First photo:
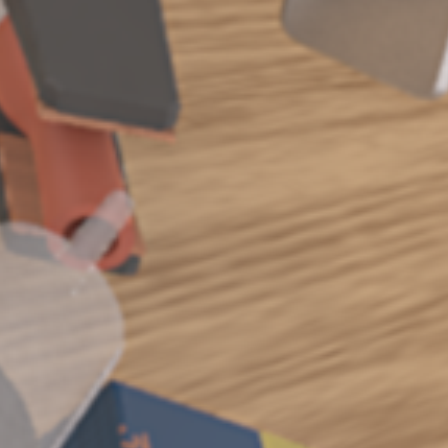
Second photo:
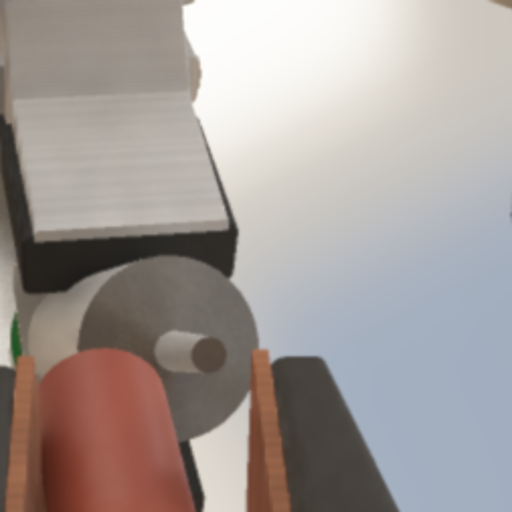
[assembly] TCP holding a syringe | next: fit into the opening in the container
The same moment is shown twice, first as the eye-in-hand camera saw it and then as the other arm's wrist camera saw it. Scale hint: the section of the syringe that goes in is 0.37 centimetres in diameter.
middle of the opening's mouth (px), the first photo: (90, 238)
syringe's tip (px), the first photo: (122, 201)
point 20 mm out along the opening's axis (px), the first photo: (117, 375)
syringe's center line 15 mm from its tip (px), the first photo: (65, 274)
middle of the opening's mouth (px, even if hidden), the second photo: (98, 404)
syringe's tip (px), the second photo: (208, 355)
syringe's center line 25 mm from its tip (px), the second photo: (160, 349)
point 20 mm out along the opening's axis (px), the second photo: (72, 271)
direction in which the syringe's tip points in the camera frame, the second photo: [0.13, 0.18, -0.97]
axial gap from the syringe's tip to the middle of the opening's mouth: 0.0037 m
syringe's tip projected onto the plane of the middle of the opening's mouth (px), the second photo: (217, 381)
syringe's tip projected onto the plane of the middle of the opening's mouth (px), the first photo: (117, 179)
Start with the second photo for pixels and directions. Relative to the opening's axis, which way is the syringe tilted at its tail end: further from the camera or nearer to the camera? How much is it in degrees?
further, 32 deg
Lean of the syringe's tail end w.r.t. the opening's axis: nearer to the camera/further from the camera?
further
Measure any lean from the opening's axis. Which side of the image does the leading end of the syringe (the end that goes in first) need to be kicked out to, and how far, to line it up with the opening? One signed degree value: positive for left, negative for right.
8°
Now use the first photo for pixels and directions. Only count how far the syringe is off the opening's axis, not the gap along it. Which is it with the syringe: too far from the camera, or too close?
Too close to the camera, 8.4 mm.
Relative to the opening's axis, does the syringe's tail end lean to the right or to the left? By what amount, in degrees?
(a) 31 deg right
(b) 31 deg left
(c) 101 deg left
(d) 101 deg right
b
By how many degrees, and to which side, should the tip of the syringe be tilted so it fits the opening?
31° to the left
